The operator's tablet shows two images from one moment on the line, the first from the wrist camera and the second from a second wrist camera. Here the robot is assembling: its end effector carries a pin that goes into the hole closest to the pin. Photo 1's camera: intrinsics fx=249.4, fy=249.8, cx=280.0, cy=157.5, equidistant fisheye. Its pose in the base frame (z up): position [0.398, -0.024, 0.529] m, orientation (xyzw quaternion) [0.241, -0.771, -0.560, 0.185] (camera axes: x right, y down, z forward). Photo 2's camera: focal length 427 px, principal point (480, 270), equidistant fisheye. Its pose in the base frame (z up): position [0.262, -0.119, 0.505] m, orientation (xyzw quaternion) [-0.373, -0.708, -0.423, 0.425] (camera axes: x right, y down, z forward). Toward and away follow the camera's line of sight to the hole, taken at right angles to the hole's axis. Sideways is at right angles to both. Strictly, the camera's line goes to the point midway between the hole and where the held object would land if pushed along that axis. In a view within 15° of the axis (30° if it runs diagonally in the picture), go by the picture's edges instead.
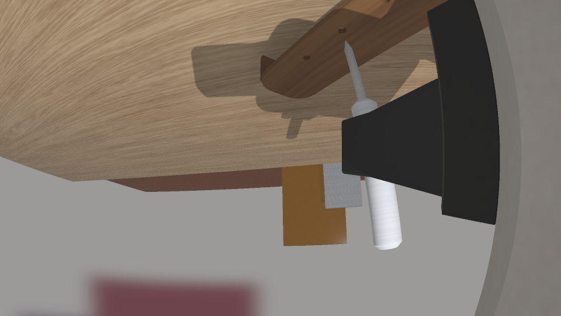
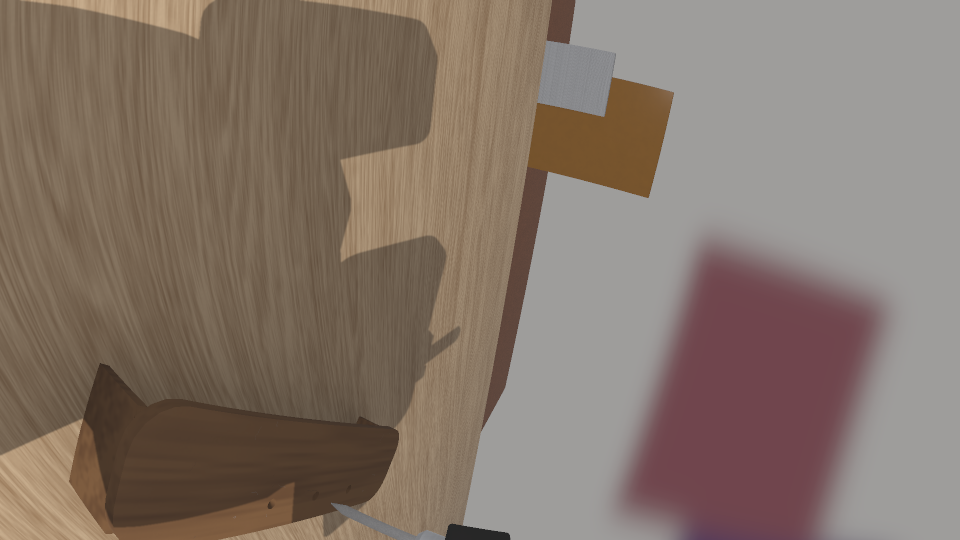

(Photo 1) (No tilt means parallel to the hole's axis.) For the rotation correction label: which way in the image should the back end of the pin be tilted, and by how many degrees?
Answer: Left, 3.5°
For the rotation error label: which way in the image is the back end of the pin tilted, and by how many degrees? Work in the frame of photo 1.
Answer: Right, 3.5°
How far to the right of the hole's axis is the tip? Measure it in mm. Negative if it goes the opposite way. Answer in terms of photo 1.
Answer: 0.3
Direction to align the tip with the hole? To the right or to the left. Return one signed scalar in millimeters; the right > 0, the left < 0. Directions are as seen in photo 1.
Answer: -0.3
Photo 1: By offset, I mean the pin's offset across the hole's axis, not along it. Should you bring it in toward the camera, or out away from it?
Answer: In toward the camera
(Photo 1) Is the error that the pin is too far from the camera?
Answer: Yes
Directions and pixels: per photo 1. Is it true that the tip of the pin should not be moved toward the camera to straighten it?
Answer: Yes
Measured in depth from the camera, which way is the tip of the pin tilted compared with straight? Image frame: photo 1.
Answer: Toward the camera
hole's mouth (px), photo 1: (342, 30)
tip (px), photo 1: (345, 41)
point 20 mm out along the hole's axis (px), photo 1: (349, 59)
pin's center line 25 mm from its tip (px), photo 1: (357, 82)
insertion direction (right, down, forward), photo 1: [-0.02, -0.95, 0.30]
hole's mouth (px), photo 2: (315, 496)
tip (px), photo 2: (331, 503)
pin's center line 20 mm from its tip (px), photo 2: (377, 525)
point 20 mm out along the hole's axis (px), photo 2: (359, 521)
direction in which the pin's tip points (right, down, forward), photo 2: [-0.94, -0.21, 0.28]
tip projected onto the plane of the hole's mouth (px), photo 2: (316, 494)
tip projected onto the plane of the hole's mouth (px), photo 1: (343, 31)
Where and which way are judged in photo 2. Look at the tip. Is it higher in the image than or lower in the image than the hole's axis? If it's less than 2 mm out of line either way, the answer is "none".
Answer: none
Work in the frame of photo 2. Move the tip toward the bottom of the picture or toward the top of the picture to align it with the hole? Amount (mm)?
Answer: 0.8 mm down
